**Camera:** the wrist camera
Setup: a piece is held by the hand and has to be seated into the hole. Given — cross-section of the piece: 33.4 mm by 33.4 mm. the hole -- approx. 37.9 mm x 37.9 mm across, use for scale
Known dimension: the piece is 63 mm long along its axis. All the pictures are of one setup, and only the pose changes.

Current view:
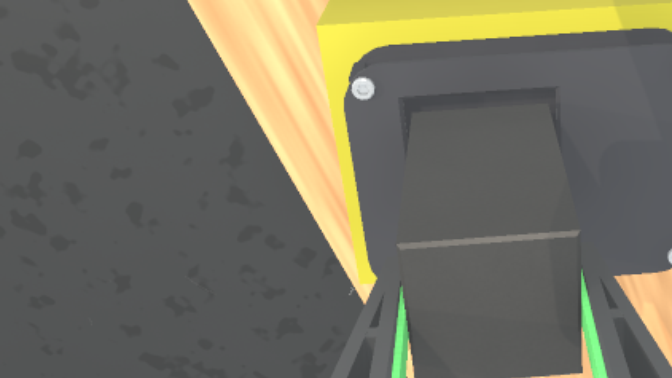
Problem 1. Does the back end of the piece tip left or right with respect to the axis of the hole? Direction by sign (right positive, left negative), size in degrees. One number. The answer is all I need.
0
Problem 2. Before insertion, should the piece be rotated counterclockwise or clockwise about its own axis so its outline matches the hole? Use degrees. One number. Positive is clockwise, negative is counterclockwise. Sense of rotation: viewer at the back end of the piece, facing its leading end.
0
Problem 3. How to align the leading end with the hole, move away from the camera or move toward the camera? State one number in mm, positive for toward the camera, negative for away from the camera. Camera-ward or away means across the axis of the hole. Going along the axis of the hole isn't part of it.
0
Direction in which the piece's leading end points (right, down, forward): [-0.07, -0.48, 0.88]
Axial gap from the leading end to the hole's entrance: 2 mm

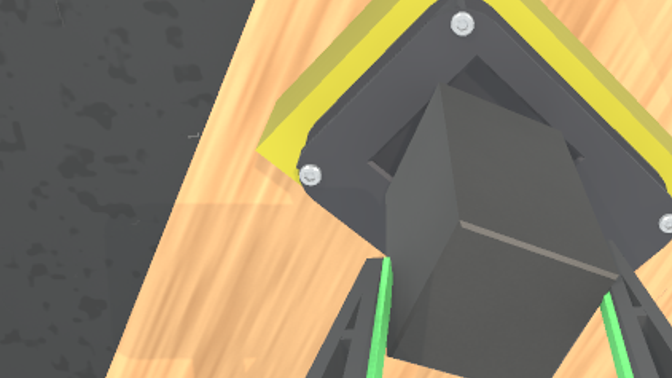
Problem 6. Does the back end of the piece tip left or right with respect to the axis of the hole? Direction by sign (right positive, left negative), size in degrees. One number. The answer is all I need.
2
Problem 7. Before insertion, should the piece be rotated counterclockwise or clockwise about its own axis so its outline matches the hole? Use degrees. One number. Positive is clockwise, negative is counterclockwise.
20
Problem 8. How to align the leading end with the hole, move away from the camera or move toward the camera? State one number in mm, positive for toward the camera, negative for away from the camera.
-1
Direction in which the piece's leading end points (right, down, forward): [-0.14, -0.52, 0.84]
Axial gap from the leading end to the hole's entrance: 3 mm

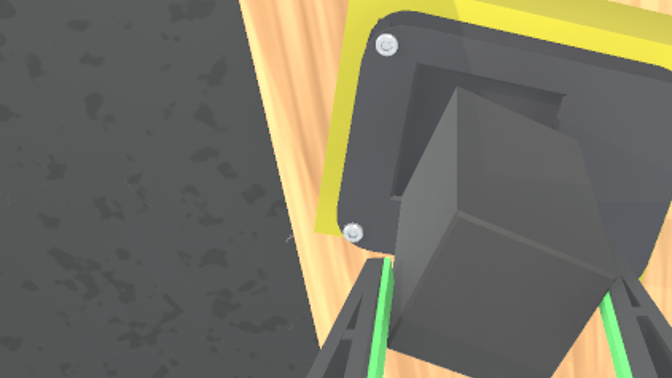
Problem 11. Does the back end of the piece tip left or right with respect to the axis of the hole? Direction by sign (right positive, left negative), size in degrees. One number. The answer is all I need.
0
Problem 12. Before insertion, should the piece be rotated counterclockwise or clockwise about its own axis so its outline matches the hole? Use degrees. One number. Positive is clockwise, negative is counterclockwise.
-13
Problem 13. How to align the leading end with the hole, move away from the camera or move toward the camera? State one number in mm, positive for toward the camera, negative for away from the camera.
1
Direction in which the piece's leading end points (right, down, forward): [-0.07, -0.48, 0.88]
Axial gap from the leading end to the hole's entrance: 11 mm

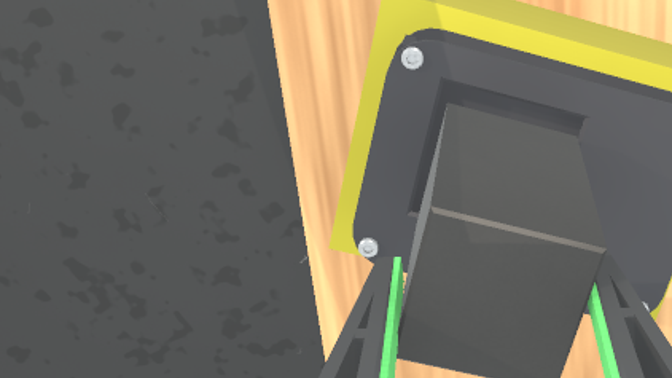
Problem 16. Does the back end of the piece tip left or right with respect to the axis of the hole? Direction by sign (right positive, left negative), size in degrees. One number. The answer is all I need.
0
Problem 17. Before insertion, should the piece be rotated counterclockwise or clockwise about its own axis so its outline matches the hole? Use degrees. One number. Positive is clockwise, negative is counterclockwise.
0
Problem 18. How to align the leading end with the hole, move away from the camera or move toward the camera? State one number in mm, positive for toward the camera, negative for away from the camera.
0
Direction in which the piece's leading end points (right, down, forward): [-0.03, -0.41, 0.91]
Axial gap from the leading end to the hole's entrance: 8 mm

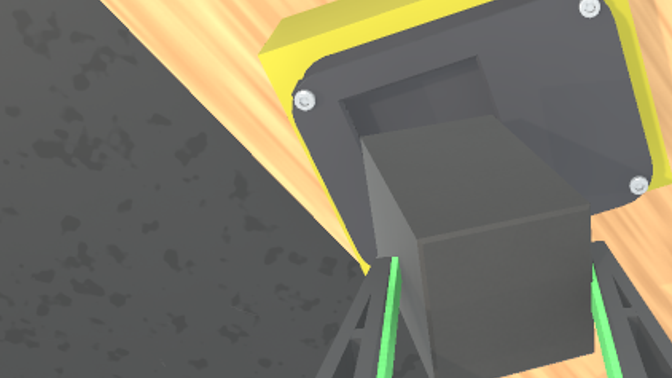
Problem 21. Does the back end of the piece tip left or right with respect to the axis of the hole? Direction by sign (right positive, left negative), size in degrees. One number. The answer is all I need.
15
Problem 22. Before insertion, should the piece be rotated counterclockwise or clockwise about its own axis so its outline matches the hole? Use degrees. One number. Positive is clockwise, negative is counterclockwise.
-15
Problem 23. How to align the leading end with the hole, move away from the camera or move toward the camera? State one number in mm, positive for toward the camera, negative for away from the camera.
2
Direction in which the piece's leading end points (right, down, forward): [-0.33, -0.36, 0.87]
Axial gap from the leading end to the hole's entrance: 23 mm

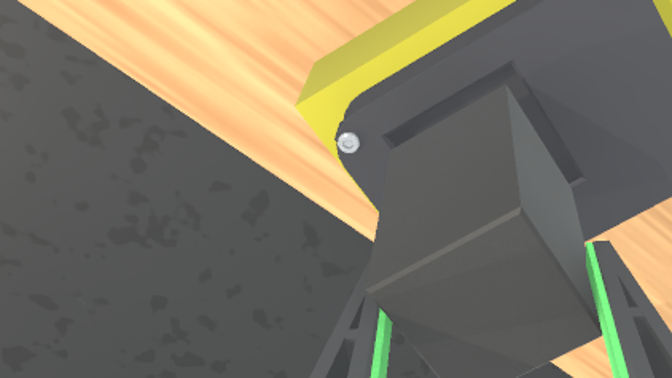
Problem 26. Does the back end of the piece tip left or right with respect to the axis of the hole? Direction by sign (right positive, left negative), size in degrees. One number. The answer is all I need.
0
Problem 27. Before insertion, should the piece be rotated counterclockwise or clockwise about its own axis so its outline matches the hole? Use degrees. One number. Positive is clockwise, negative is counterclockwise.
0
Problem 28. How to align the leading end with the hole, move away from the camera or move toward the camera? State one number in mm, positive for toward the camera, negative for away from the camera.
-2
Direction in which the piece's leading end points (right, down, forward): [-0.06, -0.48, 0.88]
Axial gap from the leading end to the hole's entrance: 10 mm

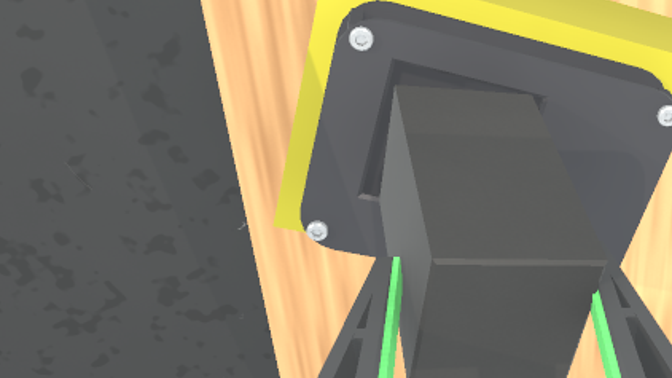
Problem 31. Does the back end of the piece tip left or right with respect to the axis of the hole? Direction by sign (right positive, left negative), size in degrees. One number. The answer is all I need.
6
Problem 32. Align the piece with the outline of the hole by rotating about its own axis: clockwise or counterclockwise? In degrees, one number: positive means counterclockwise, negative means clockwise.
-7
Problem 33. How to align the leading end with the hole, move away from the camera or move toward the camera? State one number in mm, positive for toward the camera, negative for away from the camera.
-3
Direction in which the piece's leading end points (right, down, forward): [-0.22, -0.60, 0.77]
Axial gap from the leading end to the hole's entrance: 4 mm

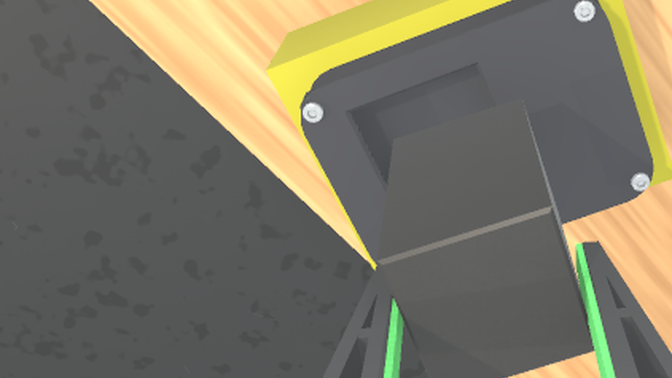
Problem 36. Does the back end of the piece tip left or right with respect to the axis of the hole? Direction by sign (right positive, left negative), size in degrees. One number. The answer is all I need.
1
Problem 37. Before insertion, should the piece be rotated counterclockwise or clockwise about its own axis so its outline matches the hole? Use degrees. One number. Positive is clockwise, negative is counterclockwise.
-3
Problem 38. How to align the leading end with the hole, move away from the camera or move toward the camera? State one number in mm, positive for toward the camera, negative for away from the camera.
-5
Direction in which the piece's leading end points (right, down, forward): [-0.09, -0.43, 0.90]
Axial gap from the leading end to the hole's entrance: 27 mm
